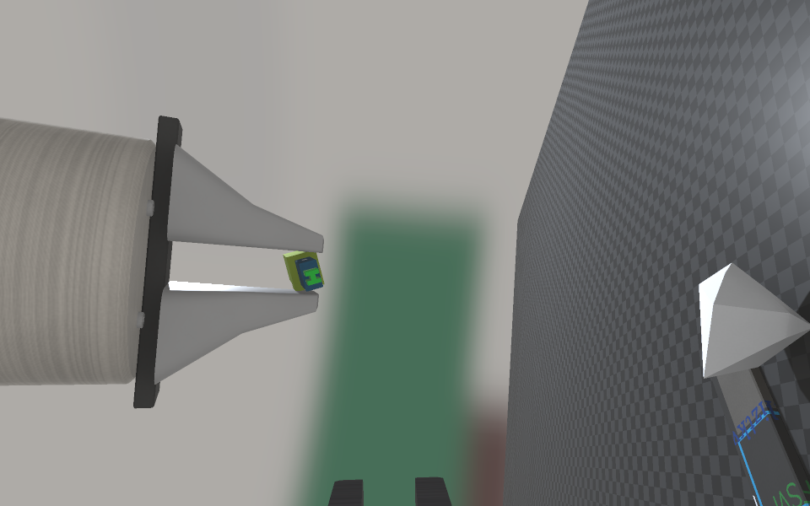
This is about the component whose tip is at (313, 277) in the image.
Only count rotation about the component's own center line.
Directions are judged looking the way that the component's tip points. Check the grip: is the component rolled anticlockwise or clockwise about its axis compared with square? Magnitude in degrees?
19.8° clockwise
